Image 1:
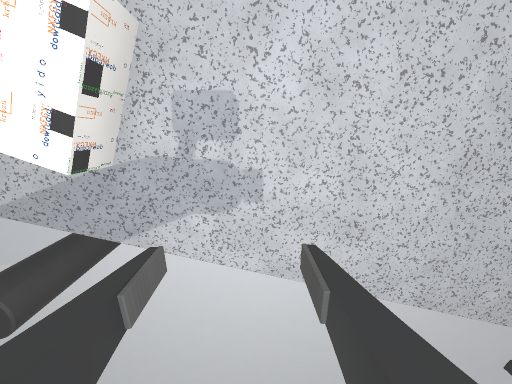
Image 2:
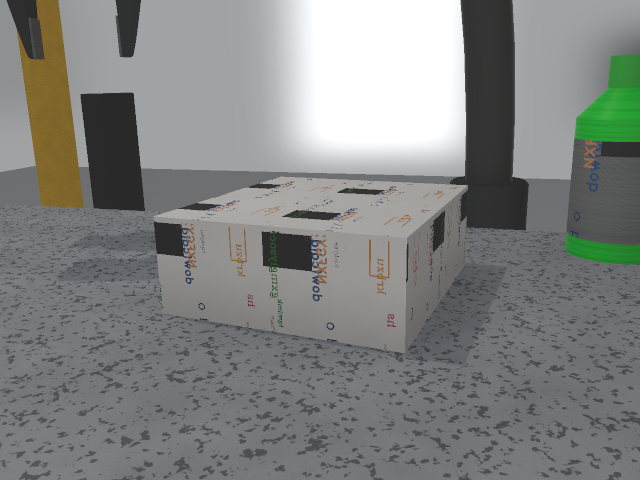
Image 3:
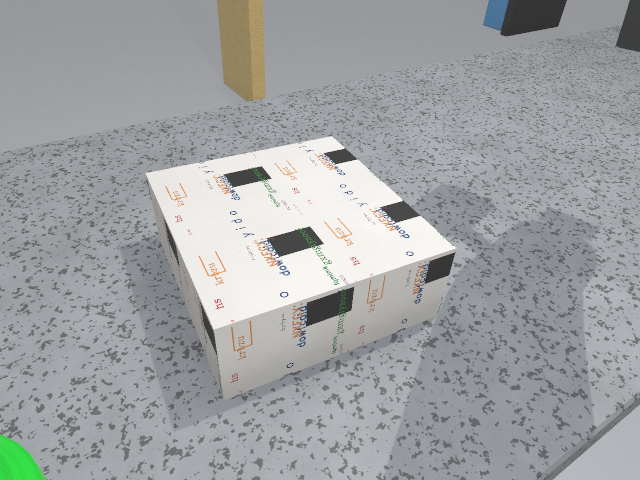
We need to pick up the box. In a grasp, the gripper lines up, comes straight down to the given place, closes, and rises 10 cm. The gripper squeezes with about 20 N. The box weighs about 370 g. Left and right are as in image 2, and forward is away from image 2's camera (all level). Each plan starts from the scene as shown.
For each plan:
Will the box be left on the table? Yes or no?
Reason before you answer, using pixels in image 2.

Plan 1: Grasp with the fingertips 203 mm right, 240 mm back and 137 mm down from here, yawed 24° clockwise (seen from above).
Open fingertips: (271, 303) and (398, 324)
Their height above the table: 22 mm
Way in: clear.
Between the pads: nothing. They close 5 mm to the side of it.
Answer: Yes

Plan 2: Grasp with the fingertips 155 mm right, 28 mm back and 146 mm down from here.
Open fingertips: (230, 231) and (312, 230)
Their height above the table: 13 mm
Way in: clear.
The fingers overlap it by 47 mm from their tips.
They meet a corner or a slope.
That's too steep for friction to hold.
Answer: Yes
